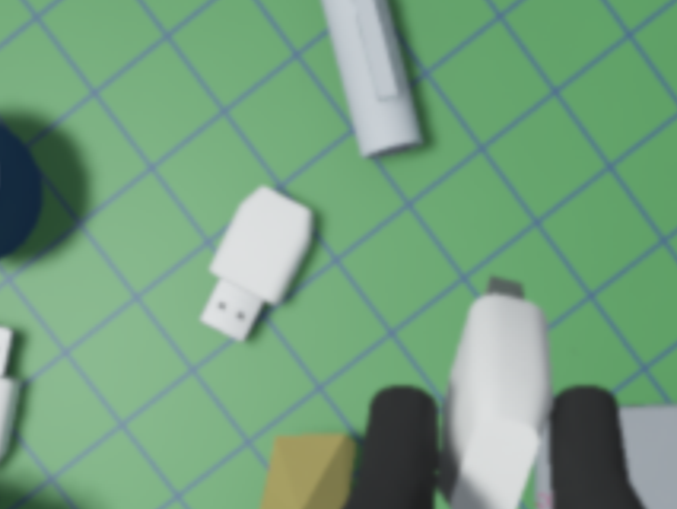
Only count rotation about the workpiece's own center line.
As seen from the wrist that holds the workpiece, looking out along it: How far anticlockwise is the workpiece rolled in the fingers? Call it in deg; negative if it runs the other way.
-15.8
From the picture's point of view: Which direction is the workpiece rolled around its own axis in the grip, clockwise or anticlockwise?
clockwise
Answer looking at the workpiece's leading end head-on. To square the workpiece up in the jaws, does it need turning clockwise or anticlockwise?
clockwise
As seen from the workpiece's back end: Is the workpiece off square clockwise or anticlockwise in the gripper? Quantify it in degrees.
clockwise, 15.8 degrees
